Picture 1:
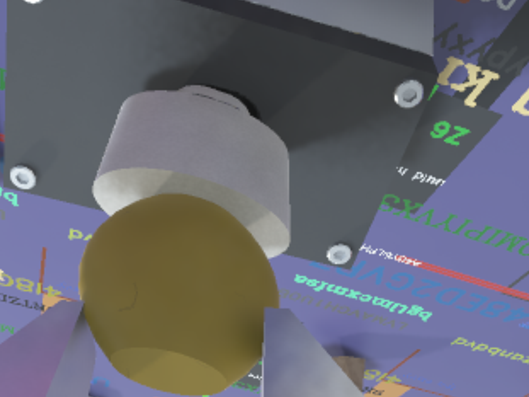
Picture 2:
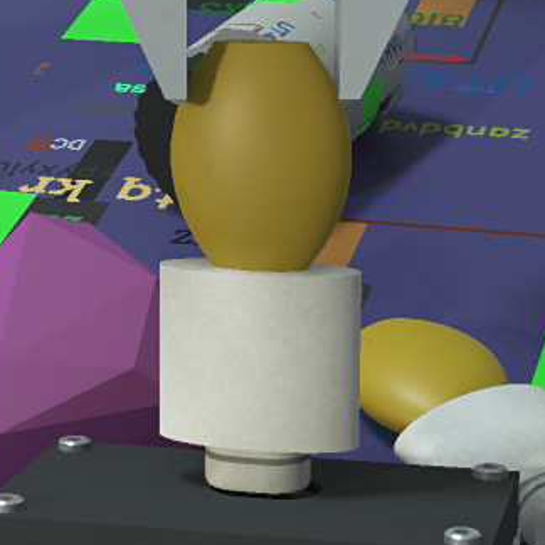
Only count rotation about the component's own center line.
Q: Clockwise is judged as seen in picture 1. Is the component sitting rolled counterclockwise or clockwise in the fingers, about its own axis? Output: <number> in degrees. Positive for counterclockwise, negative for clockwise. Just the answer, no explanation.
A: -17
